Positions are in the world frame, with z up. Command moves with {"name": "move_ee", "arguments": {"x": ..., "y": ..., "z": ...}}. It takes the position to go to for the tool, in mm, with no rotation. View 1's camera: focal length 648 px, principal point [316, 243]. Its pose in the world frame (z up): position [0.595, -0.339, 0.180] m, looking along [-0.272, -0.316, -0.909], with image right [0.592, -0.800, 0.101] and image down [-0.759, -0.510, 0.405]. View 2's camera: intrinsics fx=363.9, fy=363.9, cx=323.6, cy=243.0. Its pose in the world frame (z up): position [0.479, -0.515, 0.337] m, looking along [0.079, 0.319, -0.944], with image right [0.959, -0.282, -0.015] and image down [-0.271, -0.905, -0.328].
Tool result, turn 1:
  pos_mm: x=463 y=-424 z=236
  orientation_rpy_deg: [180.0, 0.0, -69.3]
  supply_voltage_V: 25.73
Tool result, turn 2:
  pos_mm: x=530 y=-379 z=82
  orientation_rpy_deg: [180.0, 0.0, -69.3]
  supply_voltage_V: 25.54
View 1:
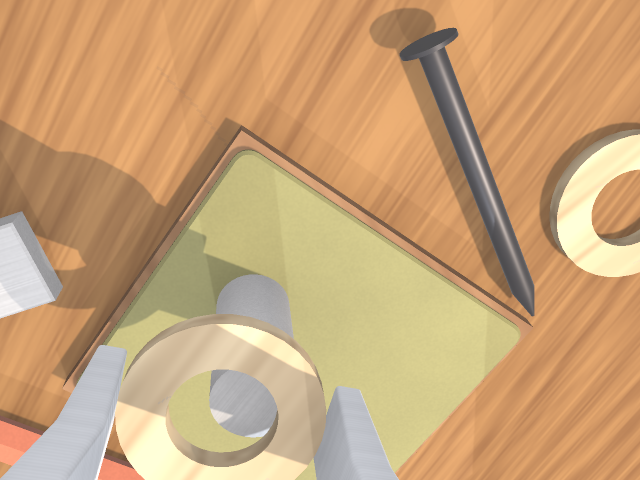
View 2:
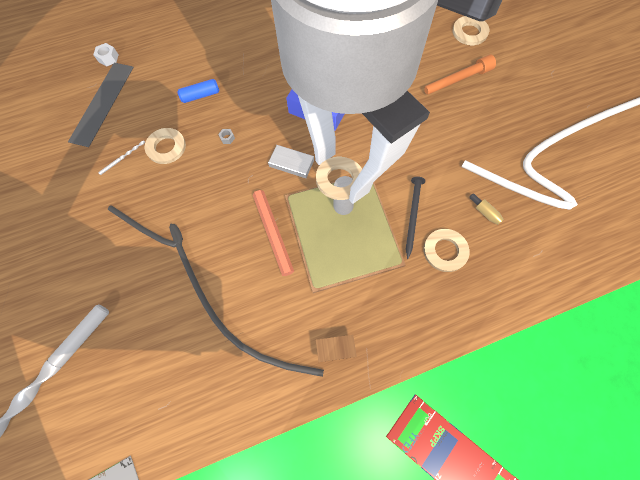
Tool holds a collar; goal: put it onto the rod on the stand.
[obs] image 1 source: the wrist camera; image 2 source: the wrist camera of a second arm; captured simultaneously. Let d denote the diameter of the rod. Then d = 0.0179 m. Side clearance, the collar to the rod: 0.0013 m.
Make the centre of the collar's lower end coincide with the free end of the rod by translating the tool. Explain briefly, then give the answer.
Now at x=530 y=-379 z=82
Move by x=3 y=-5 z=-2
x: 530 + 3 = 533
y: -379 - 5 = -384
z: 82 - 2 = 80
=> {"name": "move_ee", "arguments": {"x": 533, "y": -384, "z": 80}}

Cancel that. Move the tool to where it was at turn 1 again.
{"name": "move_ee", "arguments": {"x": 463, "y": -424, "z": 236}}
